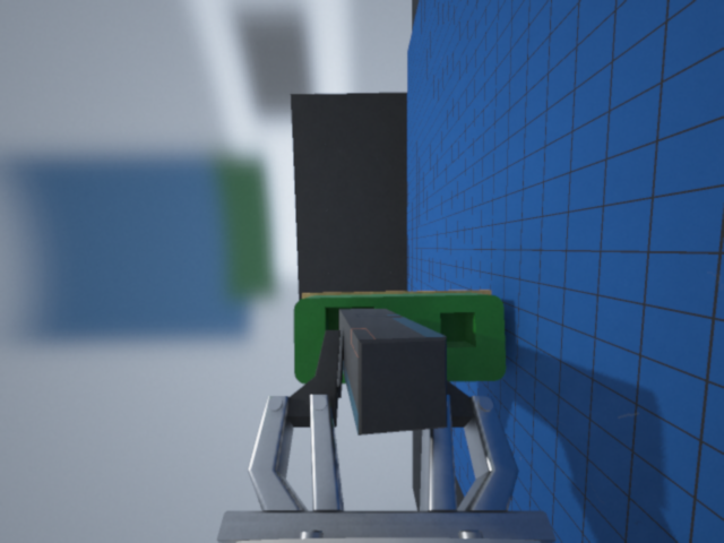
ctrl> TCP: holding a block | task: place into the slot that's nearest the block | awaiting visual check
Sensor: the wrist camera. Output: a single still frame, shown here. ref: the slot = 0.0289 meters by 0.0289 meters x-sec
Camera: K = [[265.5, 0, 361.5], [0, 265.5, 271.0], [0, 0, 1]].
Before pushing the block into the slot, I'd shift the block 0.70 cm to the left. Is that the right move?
No. Tilt the block's rear end 9° to the left, pivoting on its tip. Then make that move, and guide it straight in.
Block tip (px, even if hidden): (362, 331)
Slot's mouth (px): (350, 331)
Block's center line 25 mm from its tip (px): (370, 342)
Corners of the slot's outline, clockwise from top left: (324, 307), (374, 306), (375, 356), (325, 357)
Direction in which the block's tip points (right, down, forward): [-0.15, 0.03, 0.99]
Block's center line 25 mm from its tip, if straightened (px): (362, 341)
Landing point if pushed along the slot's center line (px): (362, 330)
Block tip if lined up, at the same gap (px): (349, 333)
